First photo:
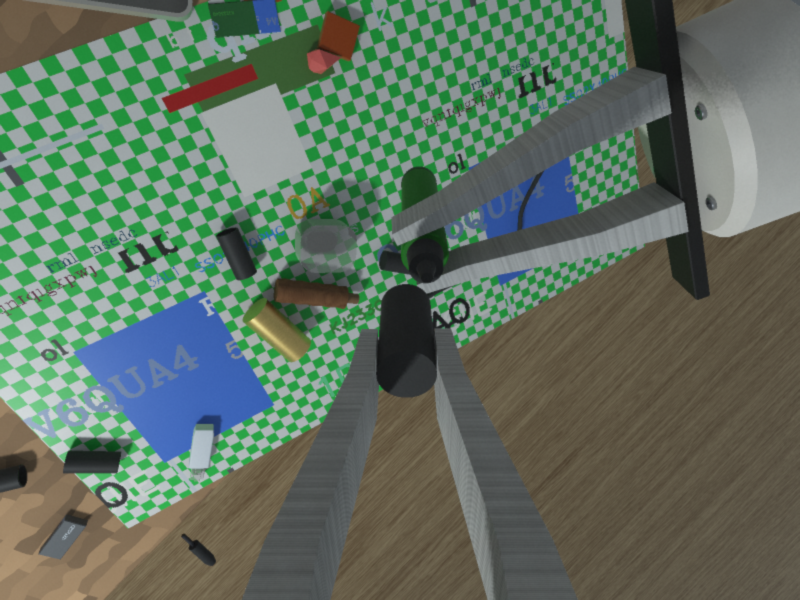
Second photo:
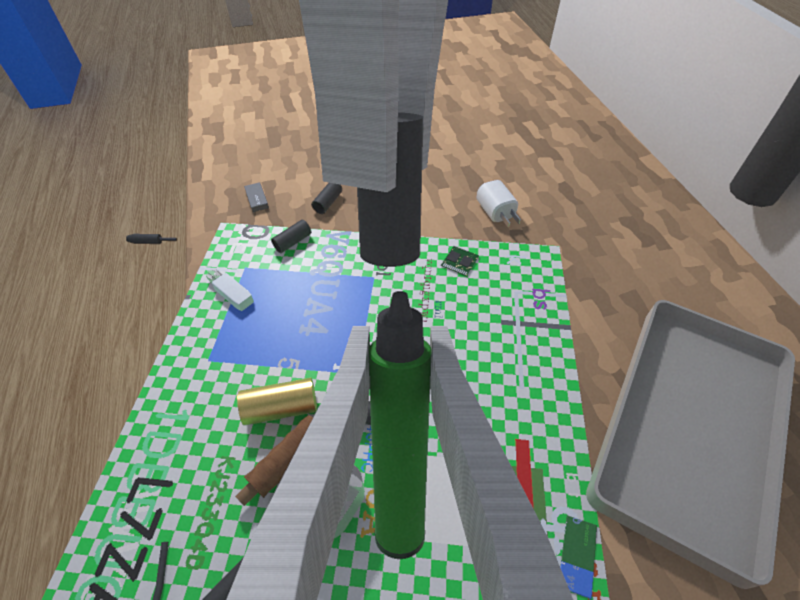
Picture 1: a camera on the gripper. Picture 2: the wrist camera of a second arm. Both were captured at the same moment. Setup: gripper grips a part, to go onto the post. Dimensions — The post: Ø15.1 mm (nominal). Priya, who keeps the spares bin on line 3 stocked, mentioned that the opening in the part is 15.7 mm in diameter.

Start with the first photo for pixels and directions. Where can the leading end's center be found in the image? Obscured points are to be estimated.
(405, 304)
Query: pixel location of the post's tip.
(427, 277)
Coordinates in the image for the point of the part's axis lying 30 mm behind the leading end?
(406, 355)
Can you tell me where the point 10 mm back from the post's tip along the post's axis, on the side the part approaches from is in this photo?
(428, 291)
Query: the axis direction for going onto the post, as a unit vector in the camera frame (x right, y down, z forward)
[0.00, -0.53, 0.85]
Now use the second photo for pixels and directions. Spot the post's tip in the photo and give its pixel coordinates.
(400, 294)
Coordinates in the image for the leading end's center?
(390, 254)
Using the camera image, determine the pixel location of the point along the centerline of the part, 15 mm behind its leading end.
(389, 206)
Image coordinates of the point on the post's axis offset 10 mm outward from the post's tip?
(400, 263)
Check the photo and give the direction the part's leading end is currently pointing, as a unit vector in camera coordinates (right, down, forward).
[0.00, 0.88, 0.48]
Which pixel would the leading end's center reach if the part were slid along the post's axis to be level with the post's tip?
(390, 279)
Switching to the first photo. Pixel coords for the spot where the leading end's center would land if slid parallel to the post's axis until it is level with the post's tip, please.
(405, 293)
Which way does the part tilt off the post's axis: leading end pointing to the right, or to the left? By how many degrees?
0°
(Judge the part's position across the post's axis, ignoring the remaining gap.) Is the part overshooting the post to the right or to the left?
left
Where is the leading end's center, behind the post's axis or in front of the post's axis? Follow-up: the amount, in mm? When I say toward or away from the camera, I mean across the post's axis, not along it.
Behind, 6 mm
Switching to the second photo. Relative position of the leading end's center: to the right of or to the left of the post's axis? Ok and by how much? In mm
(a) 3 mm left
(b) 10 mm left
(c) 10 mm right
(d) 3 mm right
a
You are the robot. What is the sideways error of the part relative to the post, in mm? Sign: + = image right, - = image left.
-3 mm
